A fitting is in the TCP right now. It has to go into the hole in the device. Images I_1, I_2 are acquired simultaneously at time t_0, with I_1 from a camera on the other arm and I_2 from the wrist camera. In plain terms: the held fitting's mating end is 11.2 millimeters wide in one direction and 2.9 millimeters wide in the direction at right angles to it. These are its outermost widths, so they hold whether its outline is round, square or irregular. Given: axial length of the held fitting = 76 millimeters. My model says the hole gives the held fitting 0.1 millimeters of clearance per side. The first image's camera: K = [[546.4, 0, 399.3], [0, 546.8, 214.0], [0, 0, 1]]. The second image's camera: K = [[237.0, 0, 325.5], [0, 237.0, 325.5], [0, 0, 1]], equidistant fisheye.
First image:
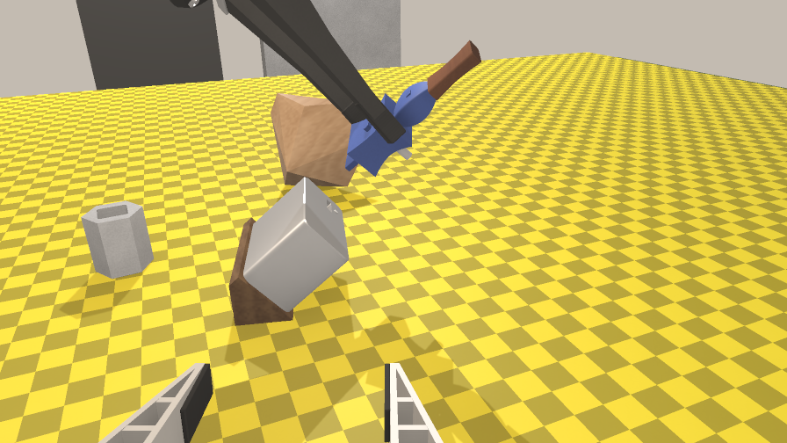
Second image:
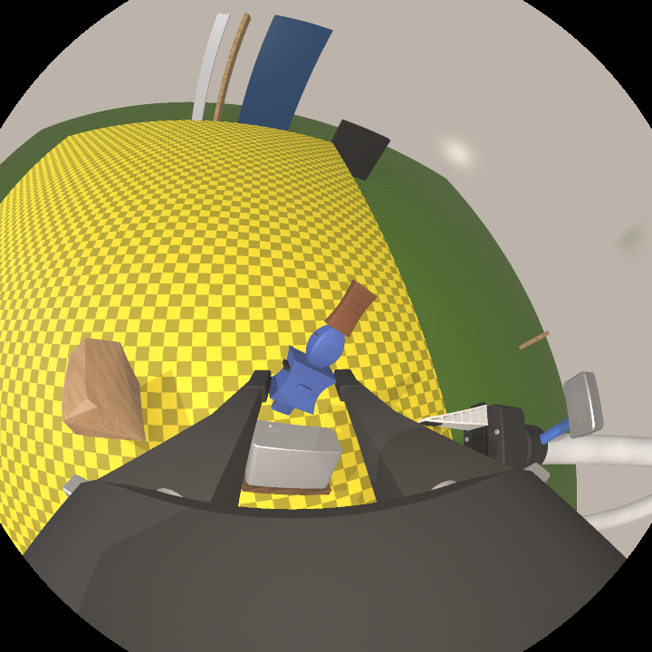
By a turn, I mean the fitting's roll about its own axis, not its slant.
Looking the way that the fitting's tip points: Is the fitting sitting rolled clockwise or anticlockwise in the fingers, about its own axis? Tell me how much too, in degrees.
anticlockwise, 13°
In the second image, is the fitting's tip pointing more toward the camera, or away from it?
away
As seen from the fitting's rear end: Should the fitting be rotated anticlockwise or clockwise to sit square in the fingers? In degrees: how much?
clockwise, 13°
